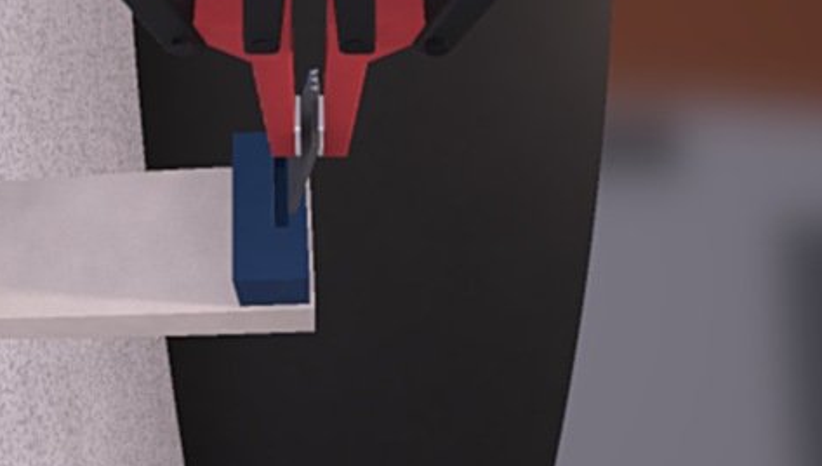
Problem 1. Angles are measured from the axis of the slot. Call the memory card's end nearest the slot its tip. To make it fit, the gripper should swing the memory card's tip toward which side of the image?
Right
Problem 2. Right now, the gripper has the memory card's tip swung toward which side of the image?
Left
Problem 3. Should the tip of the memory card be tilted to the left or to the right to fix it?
The tip should be tilted to the right.
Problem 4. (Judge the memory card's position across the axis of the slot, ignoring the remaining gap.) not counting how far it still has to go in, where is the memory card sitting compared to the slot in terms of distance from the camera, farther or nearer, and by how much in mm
nearer, 3 mm
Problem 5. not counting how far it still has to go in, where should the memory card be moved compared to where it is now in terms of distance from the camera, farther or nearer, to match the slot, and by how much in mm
farther, 3 mm
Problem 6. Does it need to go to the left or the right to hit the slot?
left
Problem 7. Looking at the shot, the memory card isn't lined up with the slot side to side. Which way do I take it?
Left
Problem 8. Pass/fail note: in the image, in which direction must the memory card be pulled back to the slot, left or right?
Left
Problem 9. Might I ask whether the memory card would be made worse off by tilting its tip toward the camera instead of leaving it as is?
Yes
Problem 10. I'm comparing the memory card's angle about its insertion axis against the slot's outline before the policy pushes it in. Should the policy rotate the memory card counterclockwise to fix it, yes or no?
Yes.
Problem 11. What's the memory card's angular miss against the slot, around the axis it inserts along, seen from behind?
2 degrees clockwise
